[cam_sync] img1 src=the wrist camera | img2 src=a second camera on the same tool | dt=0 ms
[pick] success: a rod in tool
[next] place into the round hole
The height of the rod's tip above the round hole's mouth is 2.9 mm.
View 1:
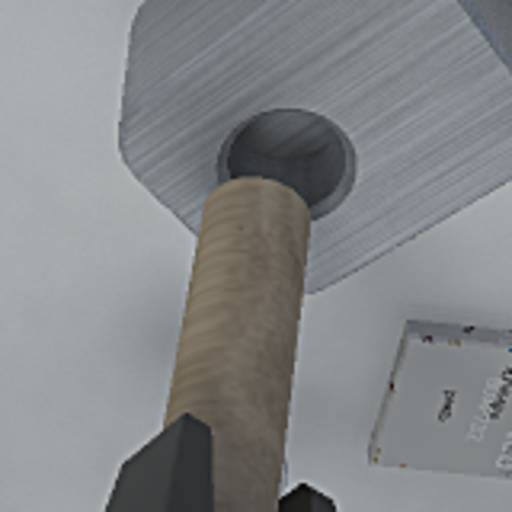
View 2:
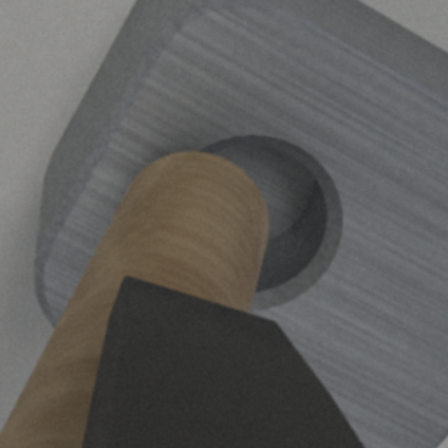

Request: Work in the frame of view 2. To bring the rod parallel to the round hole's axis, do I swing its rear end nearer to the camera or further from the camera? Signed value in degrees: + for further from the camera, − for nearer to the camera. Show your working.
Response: Leading end at (196, 218)
10 mm back along its center line: (184, 251)
If it were straight, that would be at (200, 256)
The difference has a component of 6.9 px nearer to the camera
At about 9.38 px/mm, that's 6.9 / 9.38 = 0.7 mm
Its rear end leans asin(0.7 / 10) = 4° that way, so its leading end points further from the camera
Answer: 4
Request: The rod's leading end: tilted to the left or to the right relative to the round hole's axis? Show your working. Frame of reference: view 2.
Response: Leading end at (196, 218)
10 mm back along its center line: (184, 251)
If it were straight, that would be at (200, 256)
The difference has a component of 15.5 px to the left
At about 10.1 px/mm, that's 15.5 / 10.1 = 1.5 mm
Its rear end leans asin(1.5 / 10) = 9° that way, so its leading end points to the right
Answer: Right
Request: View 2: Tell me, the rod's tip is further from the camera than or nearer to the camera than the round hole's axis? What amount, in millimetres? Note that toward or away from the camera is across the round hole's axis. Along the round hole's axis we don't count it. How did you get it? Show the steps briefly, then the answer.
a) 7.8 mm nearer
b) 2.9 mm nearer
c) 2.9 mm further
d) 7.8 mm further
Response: View 2: leading end at (196, 218), round hole at (249, 225)
View 1: leading end at (258, 207), round hole at (286, 169)
Let g be the gap along the axis, d the offset away from view 2's camera, and s the offset to the right in view 2
s ≈ -5.4 mm
In view 2 it looks -1.8 mm out along the axis: 0.38 g + 0.93 d + 0.04 s = -1.8
In view 1 it looks 5.3 mm out along the axis: 0.58 g + 0.21 d - 0.78 s = 5.3
Solving: g = 2.9 mm, d = -2.9 mm
Answer: b
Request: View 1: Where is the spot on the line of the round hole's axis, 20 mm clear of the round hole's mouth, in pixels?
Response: (289, 259)
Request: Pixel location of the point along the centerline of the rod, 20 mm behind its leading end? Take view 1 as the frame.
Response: (242, 313)
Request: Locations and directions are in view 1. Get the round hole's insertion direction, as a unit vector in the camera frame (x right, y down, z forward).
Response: [0.00, -0.74, 0.68]
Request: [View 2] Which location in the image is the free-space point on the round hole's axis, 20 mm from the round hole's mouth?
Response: (263, 303)
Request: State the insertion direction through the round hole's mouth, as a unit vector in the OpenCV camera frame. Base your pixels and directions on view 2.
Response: [-0.03, -0.51, 0.86]
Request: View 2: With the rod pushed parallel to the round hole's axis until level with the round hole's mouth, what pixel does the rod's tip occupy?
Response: (195, 208)
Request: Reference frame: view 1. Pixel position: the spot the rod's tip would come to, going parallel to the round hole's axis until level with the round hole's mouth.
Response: (258, 195)
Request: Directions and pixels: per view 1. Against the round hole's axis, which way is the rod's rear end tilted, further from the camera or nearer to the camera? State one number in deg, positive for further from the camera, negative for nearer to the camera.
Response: 8
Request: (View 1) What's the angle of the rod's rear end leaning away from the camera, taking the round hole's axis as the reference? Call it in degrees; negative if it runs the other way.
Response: 8
